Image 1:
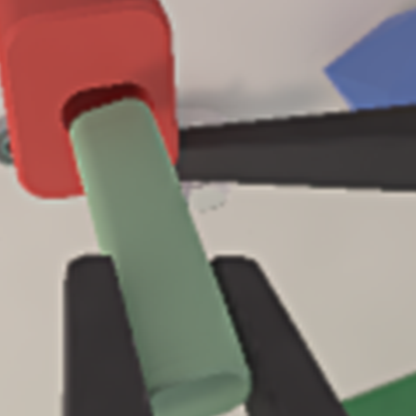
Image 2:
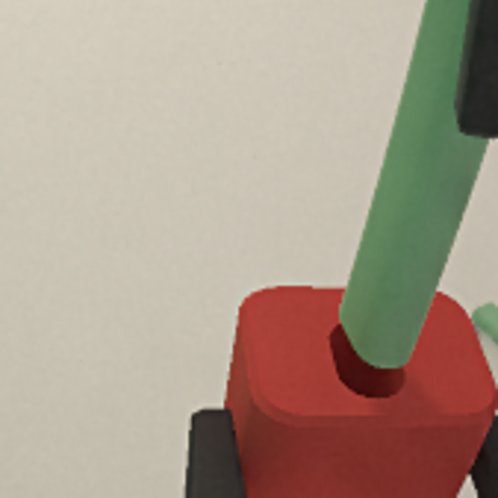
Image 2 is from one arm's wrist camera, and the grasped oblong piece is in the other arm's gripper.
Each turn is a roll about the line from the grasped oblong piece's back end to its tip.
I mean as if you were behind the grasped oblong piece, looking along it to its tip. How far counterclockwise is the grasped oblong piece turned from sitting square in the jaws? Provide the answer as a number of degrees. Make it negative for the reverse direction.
22.7
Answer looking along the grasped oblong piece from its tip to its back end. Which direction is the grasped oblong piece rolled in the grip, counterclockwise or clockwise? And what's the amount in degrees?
22.7° clockwise
